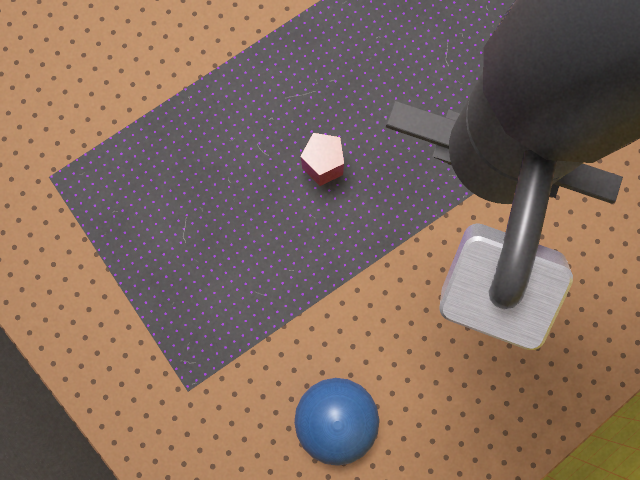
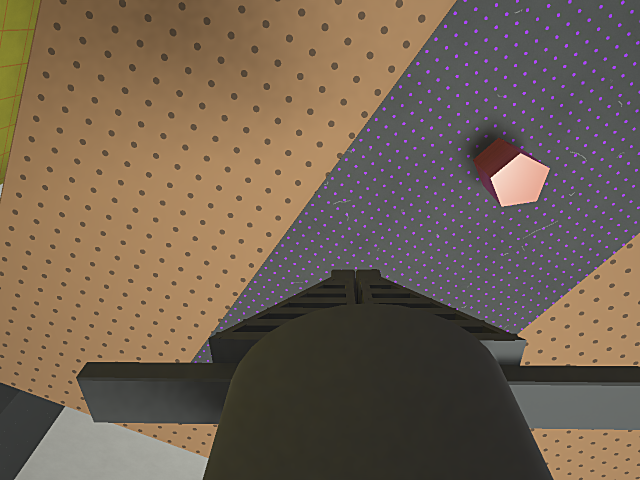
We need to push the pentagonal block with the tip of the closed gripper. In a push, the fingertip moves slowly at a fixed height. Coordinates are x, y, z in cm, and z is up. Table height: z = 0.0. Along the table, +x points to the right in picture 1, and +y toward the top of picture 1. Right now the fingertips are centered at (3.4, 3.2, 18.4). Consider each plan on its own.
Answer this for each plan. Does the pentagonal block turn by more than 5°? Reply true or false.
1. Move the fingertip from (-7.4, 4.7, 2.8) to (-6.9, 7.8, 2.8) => false
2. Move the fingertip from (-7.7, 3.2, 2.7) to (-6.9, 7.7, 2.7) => false
